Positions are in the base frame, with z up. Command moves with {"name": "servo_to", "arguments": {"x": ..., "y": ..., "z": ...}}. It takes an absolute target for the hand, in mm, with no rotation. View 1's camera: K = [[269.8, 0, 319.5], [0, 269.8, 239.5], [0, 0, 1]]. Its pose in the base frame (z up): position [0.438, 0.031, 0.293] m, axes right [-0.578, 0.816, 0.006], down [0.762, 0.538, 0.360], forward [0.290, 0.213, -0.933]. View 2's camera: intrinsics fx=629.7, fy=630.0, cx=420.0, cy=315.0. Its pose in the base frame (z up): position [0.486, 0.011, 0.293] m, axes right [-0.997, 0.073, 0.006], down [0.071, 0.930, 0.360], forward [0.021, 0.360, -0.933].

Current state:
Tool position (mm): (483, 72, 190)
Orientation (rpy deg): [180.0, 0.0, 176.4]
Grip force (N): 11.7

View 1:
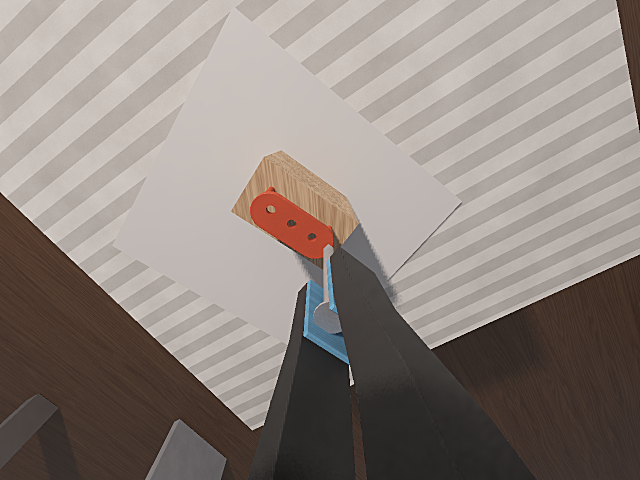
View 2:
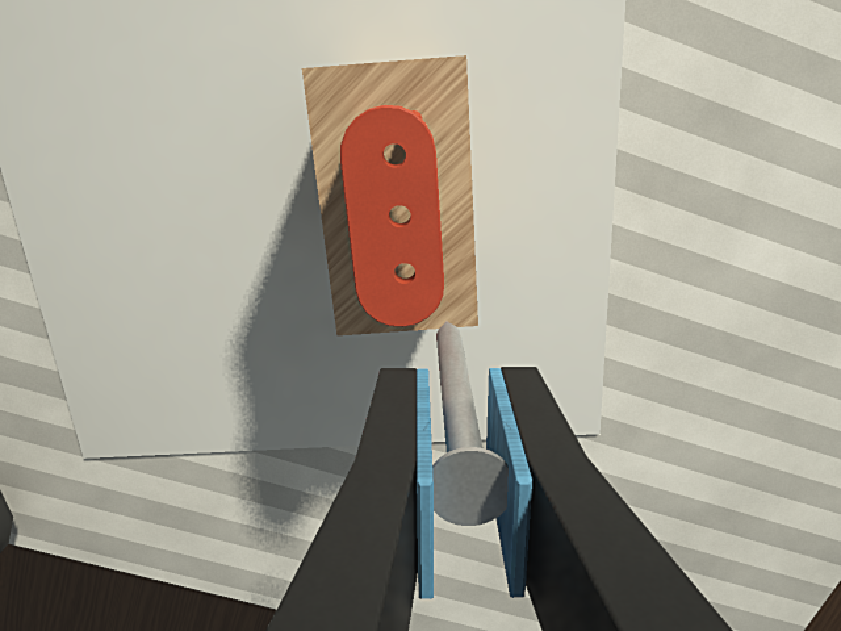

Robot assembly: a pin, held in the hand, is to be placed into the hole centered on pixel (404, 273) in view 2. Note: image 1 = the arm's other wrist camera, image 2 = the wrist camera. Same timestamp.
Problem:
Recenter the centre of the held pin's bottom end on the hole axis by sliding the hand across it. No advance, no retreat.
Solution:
{"name": "servo_to", "arguments": {"x": 494, "y": 67, "z": 190}}
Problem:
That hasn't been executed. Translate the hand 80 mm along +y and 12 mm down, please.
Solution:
{"name": "servo_to", "arguments": {"x": 483, "y": 152, "z": 178}}
